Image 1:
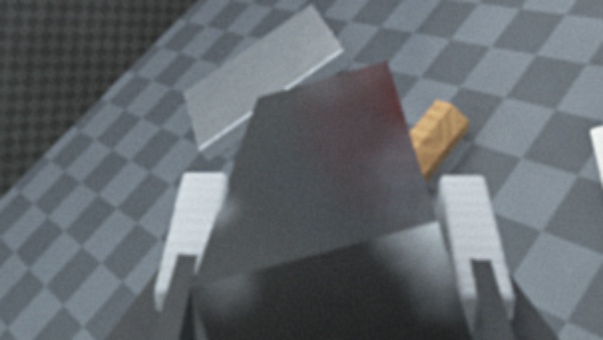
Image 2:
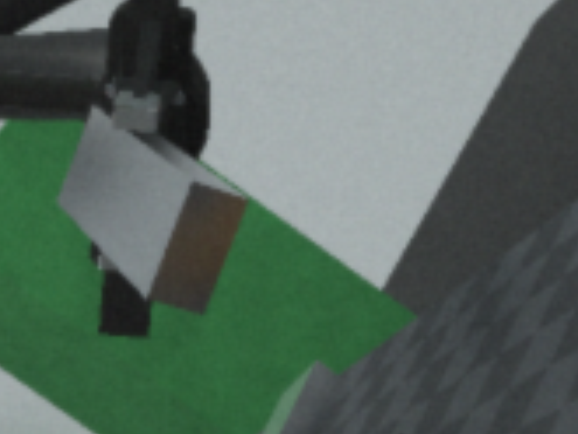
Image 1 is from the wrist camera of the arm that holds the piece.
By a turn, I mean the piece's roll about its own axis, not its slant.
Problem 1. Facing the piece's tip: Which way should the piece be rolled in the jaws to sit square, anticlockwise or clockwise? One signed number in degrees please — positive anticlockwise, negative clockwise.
16
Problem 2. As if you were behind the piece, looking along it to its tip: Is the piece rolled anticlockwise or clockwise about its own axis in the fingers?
Anticlockwise
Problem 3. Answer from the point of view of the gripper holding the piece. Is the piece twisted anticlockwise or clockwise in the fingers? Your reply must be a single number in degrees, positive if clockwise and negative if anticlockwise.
-16
